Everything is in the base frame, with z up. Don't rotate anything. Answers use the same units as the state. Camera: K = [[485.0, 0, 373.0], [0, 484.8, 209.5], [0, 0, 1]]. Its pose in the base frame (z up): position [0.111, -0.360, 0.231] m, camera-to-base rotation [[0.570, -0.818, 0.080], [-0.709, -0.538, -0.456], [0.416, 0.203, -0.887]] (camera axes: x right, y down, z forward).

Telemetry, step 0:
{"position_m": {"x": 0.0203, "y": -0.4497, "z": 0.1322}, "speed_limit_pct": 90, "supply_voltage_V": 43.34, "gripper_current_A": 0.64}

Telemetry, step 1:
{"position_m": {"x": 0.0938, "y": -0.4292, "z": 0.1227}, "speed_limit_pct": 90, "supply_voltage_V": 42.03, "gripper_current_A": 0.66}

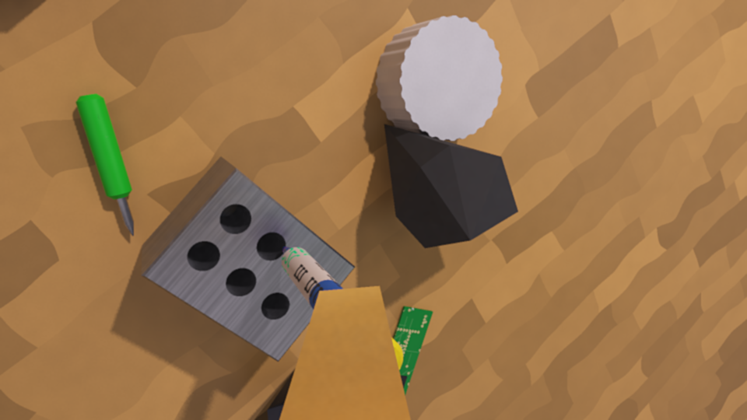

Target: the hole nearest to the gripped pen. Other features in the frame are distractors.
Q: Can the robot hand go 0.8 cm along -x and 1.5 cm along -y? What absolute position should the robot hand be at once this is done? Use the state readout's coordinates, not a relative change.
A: {"x": 0.0858, "y": -0.4442, "z": 0.1227}

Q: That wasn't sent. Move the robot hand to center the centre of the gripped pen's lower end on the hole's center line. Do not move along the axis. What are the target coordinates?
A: {"x": 0.0914, "y": -0.4244, "z": 0.1227}

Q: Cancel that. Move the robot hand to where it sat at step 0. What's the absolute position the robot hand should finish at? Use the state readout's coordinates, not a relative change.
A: {"x": 0.0203, "y": -0.4497, "z": 0.1322}
